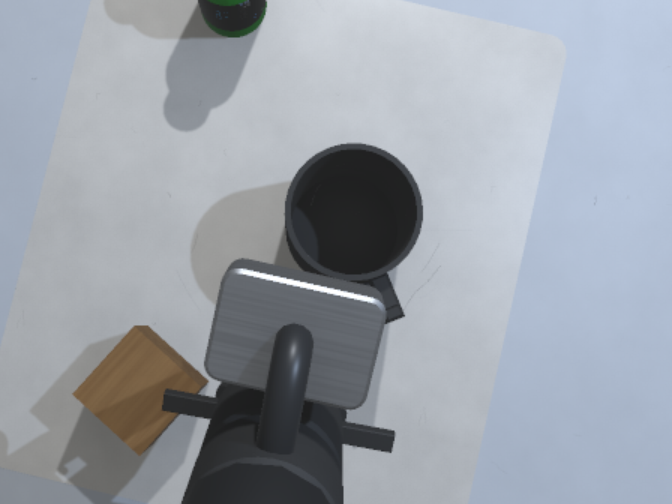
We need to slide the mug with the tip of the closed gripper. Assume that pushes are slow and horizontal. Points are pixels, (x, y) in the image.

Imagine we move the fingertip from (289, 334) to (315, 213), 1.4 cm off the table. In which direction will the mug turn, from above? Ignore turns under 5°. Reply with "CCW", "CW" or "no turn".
CW
